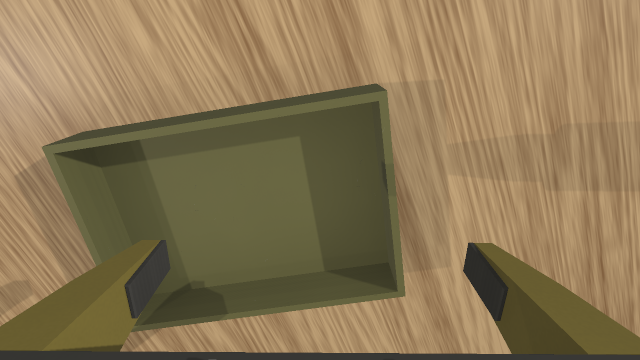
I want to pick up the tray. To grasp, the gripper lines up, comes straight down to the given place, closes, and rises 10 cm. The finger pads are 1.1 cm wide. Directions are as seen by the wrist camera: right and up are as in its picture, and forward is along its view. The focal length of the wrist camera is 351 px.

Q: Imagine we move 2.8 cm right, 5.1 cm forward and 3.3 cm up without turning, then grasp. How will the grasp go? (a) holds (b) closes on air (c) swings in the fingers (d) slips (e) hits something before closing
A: b

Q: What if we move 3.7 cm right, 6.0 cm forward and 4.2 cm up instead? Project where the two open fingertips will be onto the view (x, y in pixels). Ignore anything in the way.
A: (296, 142) and (490, 144)

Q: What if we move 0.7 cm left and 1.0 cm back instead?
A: (129, 261) and (453, 263)

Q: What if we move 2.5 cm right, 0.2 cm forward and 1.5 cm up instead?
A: (249, 206) and (540, 208)
